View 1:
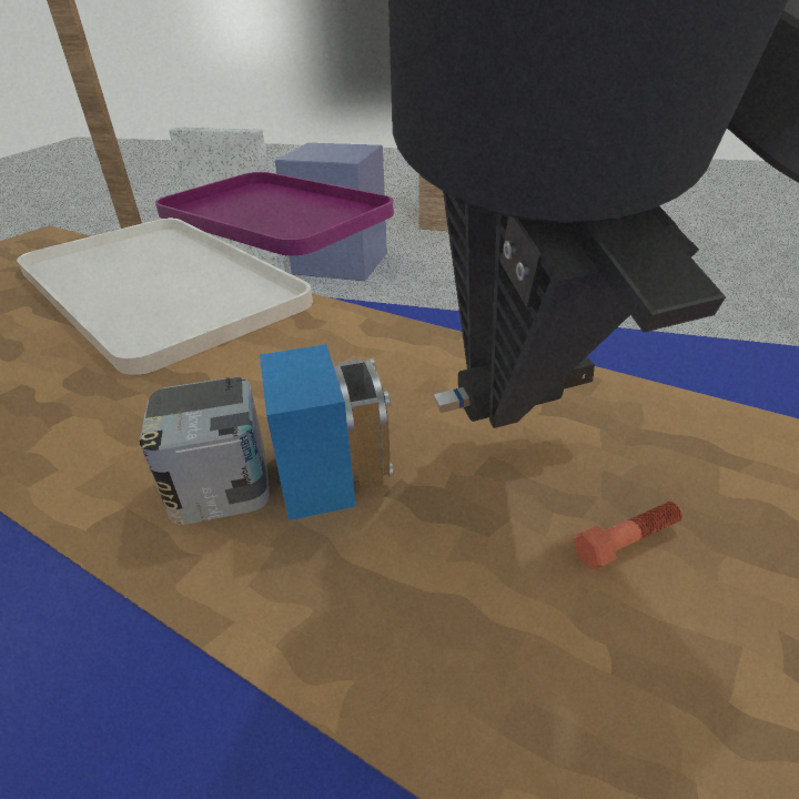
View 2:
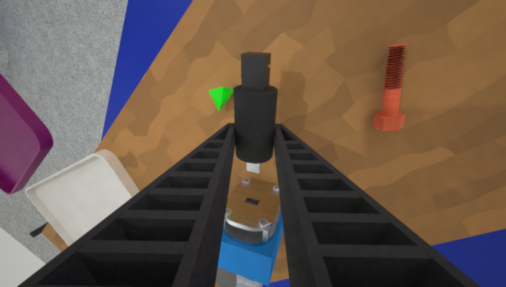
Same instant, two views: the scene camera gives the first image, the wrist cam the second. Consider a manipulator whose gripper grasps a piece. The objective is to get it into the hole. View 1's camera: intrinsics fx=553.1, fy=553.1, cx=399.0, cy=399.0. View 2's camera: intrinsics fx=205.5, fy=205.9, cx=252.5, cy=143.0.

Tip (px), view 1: (437, 403)
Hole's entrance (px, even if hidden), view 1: (378, 413)
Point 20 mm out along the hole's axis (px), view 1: (425, 405)
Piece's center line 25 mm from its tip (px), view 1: (494, 389)
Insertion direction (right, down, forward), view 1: [-0.97, 0.17, -0.19]
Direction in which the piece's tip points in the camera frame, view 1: [-0.96, 0.24, -0.13]
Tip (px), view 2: (253, 170)
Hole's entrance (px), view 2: (252, 201)
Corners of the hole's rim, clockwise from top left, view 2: (247, 197), (259, 200), (257, 205), (244, 202)
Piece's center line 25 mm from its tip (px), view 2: (254, 134)
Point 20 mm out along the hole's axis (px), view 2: (253, 176)
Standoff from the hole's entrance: 24.8 mm
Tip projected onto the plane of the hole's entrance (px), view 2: (252, 201)
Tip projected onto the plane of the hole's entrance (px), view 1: (378, 414)
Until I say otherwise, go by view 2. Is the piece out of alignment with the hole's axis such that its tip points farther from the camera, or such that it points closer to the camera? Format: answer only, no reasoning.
Farther
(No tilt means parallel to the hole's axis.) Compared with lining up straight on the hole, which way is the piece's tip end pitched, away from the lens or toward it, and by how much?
Away from the lens, 5.3°
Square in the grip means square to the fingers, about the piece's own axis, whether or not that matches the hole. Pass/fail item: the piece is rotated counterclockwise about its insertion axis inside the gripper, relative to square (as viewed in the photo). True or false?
False
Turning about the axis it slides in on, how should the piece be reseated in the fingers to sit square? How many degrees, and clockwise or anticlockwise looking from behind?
17.9 degrees anticlockwise
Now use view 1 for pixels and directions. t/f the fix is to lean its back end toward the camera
false
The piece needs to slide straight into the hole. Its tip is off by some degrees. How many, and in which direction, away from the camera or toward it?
3.8 degrees, away from the camera.
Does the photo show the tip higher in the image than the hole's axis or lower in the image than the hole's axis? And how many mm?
0.2 mm lower
